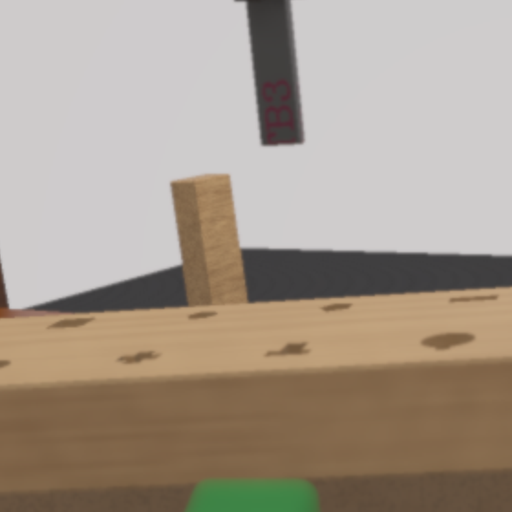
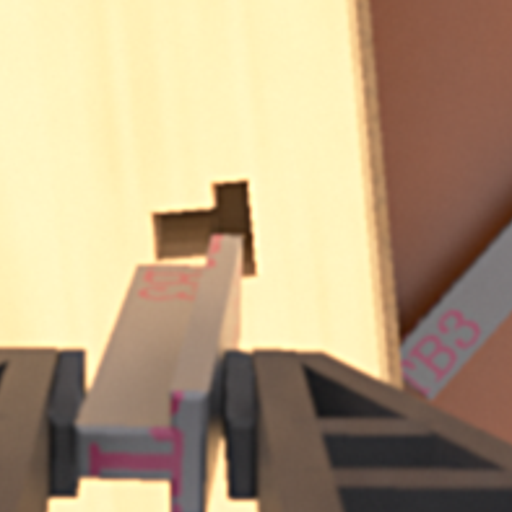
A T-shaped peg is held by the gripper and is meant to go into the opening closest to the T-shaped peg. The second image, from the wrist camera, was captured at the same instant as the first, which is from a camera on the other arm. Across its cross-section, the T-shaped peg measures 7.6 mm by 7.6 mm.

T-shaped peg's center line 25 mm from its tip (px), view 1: (274, 5)
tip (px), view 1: (288, 144)
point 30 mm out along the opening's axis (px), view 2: (198, 316)
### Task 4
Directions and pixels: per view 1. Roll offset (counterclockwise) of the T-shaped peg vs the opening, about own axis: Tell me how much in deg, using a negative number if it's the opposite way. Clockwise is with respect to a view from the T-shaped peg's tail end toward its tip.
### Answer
-6
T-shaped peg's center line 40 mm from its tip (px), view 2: (145, 437)
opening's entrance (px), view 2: (203, 232)
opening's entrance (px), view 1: (291, 348)
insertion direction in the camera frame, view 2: [0.03, -0.13, 0.99]
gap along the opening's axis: 39 mm
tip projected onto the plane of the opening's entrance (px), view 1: (314, 347)
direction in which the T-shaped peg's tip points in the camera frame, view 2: [0.07, -0.12, 0.99]
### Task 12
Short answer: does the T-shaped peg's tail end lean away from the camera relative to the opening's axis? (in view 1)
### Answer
yes
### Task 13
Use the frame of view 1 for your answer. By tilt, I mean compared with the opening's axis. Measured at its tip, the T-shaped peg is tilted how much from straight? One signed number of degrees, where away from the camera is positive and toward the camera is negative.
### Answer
-2°
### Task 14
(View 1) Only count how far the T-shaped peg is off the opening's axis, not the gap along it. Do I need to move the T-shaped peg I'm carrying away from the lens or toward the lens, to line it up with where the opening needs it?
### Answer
I need to move it away from the lens.
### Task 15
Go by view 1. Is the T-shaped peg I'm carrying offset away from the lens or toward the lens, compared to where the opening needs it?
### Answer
It's offset toward the lens.
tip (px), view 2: (189, 285)
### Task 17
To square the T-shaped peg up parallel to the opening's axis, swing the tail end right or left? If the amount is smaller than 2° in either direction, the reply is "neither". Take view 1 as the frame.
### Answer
neither
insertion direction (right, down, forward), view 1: [0.08, 0.97, 0.22]
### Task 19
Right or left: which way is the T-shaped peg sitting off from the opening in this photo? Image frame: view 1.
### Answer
right
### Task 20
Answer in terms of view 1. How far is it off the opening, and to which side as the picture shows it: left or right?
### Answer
4 mm to the right
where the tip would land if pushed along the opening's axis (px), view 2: (197, 181)
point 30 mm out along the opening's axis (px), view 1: (271, 193)
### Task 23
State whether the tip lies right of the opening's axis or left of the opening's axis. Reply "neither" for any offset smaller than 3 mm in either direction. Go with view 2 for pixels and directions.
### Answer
neither
